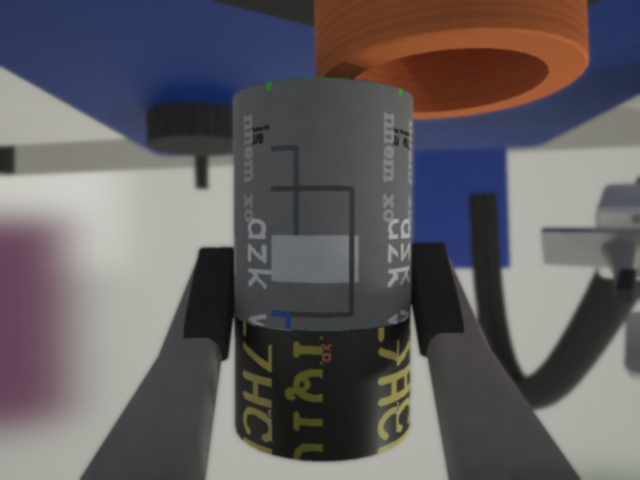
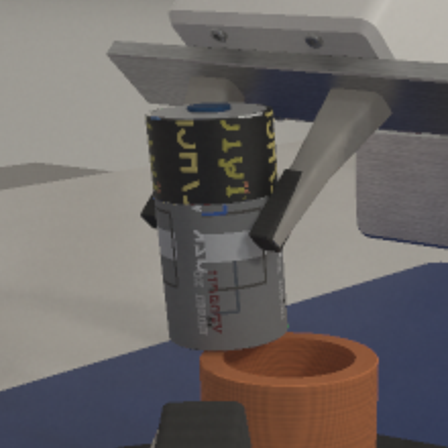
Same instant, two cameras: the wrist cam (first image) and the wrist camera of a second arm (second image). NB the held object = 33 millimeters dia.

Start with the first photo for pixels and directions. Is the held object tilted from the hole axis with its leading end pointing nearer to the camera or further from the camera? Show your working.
Leading end at (322, 100)
50 mm back along its center line: (322, 366)
If it were straight, that would be at (328, 370)
The difference has a component of 4.6 px further from the camera
At about 1.34 px/mm, that's 4.6 / 1.34 = 3.4 mm
Its rear end leans asin(3.4 / 50) = 4° that way, so its leading end points nearer to the camera
Answer: nearer
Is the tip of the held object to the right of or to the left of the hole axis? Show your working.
Leading end at (322, 100), hole at (444, 86)
Gap along the axis ≈ 2.3 mm
Pushed straight in, it lands at (322, 87)
Its miss has a component of 121.8 px to the left
Scale that way ≈ 5.41 px/mm
Offset = 121.8 / 5.41 = 22.5 mm
Answer: left
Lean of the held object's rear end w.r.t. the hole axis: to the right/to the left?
left
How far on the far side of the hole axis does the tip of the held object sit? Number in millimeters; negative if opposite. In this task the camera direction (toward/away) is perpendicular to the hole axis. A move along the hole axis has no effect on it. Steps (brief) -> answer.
The first photo: leading end at (322, 100), hole at (444, 86)
The second photo: leading end at (229, 332), hole at (289, 356)
Let g be the gap along the axis, d the offset away from the first photo's camera, and s the offset to the right in the first photo
s ≈ -22.5 mm
In the first photo it looks 0.4 mm out along the axis: 0.95 g + 0.3 d + 0.03 s = 0.4
In the second photo it looks -16.9 mm across the axis (right is positive): -0.55 d + 0.84 s = -16.9
Solving: g = 2.3 mm, d = -3.6 mm
Answer: -3.6
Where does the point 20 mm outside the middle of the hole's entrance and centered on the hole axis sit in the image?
(447, 192)
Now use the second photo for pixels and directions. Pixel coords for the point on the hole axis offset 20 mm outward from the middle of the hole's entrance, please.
(289, 284)
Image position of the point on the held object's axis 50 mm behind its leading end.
(213, 152)
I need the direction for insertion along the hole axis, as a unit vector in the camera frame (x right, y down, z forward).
[-0.03, 0.95, 0.32]
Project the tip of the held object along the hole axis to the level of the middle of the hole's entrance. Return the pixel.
(229, 340)
